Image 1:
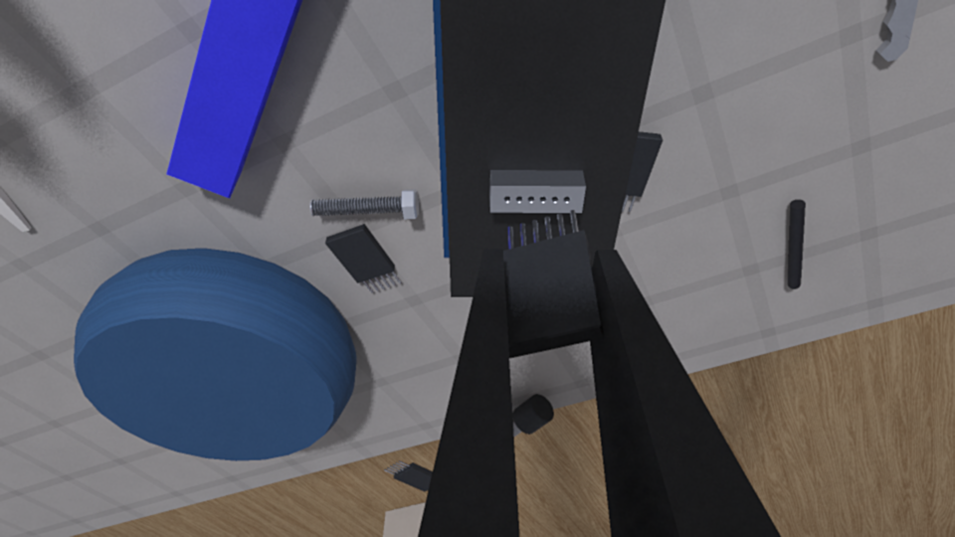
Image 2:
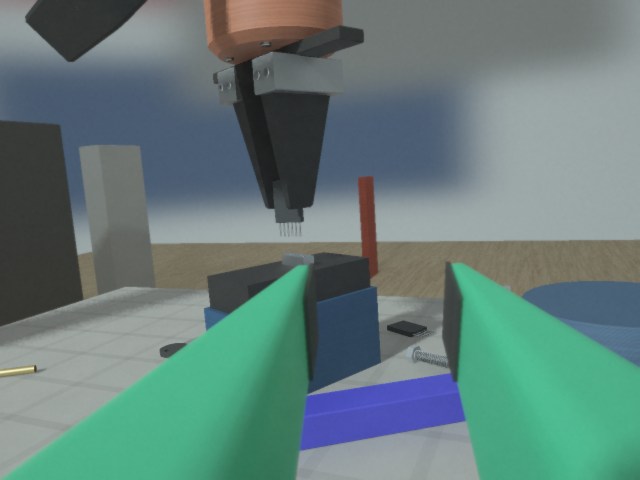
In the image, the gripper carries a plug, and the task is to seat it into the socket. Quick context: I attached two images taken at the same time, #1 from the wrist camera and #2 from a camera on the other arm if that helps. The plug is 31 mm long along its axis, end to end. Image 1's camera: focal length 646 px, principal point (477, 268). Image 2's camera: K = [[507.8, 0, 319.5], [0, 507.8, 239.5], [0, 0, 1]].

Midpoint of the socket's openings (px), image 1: (537, 199)
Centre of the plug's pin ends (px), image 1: (541, 220)
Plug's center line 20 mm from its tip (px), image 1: (548, 294)
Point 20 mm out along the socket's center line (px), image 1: (543, 264)
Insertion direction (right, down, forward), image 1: [0.00, -0.70, 0.71]
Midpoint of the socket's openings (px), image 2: (297, 255)
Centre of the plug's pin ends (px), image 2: (290, 236)
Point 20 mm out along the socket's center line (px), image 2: (294, 219)
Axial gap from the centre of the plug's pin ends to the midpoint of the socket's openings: 11.1 mm
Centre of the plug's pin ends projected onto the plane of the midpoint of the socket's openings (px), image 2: (292, 256)
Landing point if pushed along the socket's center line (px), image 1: (537, 185)
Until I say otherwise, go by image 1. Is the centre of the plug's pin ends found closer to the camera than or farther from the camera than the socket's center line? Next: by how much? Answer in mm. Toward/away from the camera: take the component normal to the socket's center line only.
3.6 mm closer
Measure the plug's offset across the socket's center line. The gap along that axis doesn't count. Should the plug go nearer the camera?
No
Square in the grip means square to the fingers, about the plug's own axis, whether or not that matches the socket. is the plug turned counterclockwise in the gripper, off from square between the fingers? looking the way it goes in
yes
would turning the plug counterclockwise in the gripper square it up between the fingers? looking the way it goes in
no
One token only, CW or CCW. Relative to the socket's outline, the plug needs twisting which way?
CW
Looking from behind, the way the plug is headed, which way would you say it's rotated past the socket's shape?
Counterclockwise.
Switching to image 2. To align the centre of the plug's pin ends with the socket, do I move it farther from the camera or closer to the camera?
Farther
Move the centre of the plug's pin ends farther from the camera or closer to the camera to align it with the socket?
Farther
